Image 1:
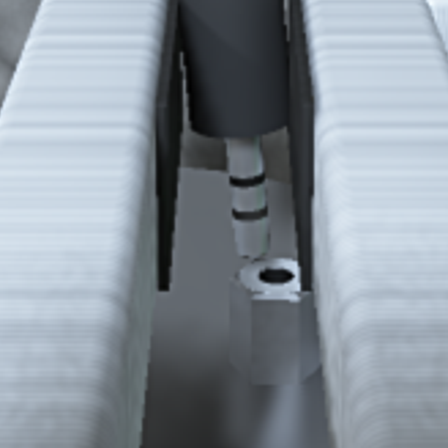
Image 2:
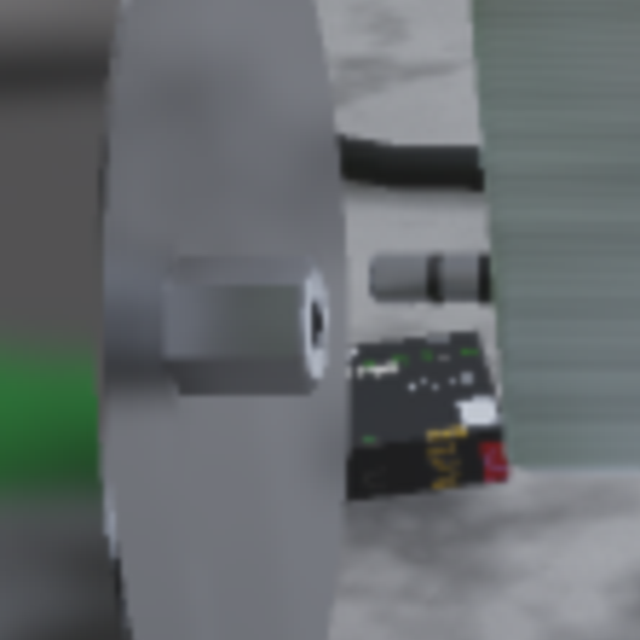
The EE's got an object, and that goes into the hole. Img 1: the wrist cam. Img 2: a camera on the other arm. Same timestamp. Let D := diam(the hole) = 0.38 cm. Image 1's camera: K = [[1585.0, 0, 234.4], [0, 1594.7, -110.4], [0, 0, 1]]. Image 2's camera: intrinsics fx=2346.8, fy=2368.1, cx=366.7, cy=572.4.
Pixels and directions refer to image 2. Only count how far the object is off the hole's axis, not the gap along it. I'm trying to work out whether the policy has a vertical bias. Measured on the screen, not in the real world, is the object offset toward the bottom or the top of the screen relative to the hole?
Top

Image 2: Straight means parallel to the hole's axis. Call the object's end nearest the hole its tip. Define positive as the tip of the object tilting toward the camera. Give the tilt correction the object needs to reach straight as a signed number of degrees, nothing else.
-6

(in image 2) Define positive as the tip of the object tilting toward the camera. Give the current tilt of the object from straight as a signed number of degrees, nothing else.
6

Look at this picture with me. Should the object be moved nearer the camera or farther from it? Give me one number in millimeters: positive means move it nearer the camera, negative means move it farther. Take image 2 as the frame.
+0.9 mm
